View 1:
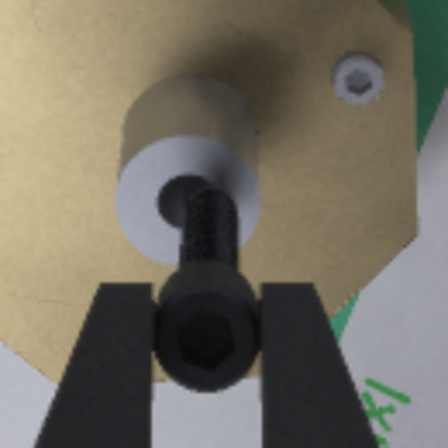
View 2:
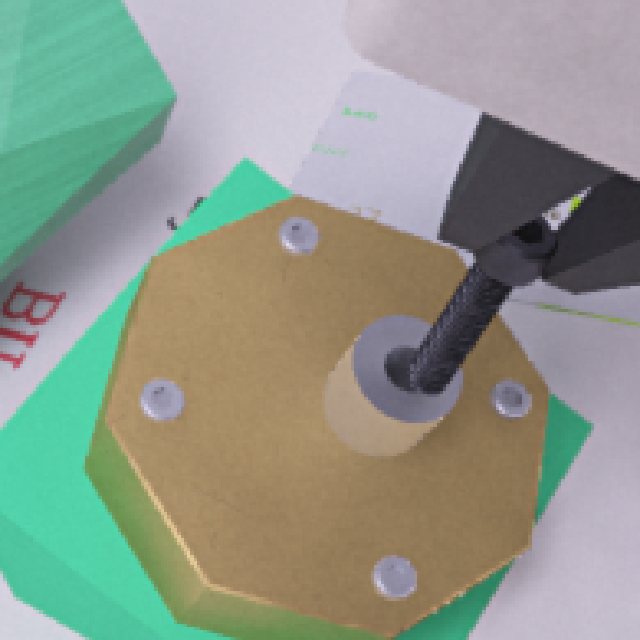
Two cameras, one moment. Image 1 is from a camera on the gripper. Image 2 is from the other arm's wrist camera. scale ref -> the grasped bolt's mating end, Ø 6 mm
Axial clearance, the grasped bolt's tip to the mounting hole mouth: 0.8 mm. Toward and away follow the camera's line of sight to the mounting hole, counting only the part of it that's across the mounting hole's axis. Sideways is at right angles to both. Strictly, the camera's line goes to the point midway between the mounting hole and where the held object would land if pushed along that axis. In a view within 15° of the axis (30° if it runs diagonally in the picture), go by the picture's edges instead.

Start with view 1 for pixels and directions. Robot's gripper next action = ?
Tilt the grasped bolt's back end 14° further from the camera, pivoting on its tip. Move the grasped bolt 2.4 mm to the left and 0.8 mm nearer to the camera. Then push it straight in.
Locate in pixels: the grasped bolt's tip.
(210, 214)
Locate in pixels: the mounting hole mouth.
(188, 202)
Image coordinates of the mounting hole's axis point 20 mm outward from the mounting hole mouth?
(184, 329)
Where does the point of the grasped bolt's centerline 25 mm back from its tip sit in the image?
(207, 315)
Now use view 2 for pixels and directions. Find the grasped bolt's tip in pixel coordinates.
(425, 378)
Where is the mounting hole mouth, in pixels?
(408, 368)
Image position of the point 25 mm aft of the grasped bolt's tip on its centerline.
(507, 255)
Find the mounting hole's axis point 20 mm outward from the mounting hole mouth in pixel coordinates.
(466, 303)
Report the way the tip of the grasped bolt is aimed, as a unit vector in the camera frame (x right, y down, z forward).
[-0.46, 0.63, 0.63]
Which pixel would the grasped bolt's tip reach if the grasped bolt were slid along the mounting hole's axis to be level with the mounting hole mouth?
(423, 380)
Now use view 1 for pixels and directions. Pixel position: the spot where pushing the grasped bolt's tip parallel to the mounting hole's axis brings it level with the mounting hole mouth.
(210, 210)
